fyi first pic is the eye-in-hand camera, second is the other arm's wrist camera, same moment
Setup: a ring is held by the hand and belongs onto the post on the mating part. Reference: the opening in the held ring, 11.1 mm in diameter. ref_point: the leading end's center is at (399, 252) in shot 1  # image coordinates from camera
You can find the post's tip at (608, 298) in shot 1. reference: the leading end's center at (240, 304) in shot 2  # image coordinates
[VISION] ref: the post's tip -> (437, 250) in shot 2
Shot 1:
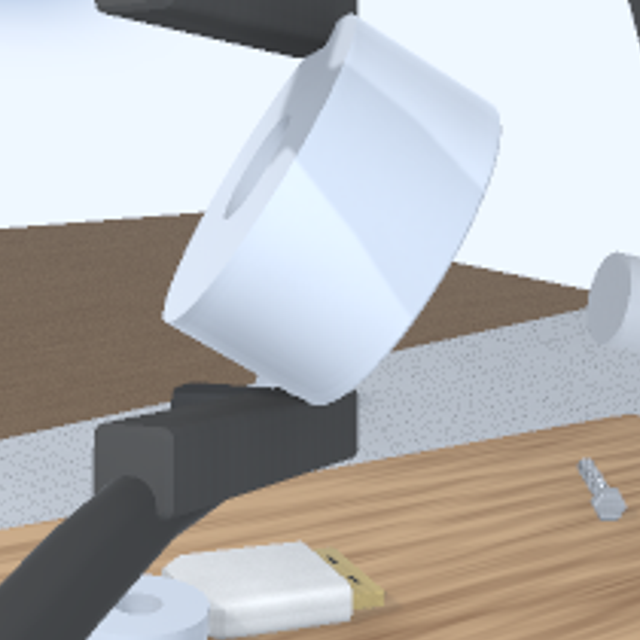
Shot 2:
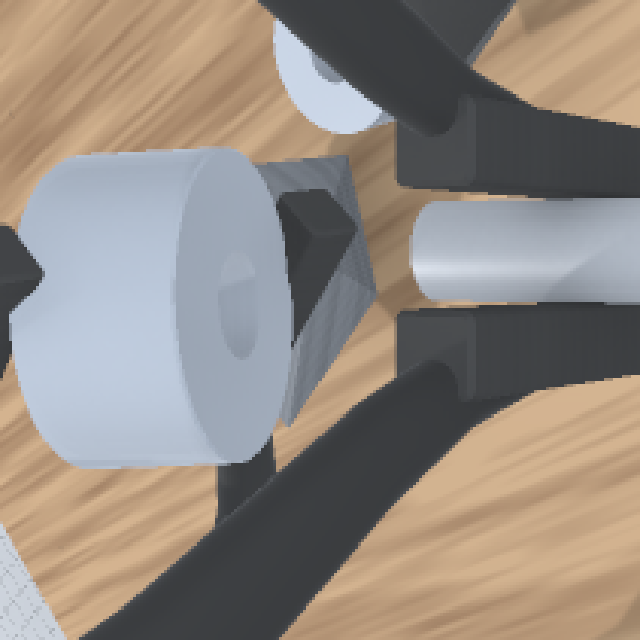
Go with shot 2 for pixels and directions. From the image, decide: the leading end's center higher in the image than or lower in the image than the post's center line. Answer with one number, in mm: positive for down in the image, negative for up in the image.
5

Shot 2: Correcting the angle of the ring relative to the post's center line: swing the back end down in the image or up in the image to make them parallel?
Up

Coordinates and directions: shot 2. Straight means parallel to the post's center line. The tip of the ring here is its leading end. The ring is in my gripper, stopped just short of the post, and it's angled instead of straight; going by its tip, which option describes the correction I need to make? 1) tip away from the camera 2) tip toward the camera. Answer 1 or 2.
2

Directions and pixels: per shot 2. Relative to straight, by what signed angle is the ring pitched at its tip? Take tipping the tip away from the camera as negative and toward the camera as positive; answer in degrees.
-18.2°
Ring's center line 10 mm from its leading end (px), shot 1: (307, 197)
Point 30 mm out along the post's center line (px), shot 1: (323, 236)
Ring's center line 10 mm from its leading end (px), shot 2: (145, 309)
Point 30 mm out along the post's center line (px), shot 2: (186, 251)
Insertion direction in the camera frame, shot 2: [0.93, 0.00, -0.37]
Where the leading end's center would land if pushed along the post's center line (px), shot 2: (442, 307)
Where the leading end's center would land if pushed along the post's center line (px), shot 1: (632, 303)

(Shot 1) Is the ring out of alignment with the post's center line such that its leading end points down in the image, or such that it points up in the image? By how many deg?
18.5° down

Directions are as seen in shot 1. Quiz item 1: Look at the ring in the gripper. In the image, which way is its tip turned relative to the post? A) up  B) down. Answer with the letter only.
B
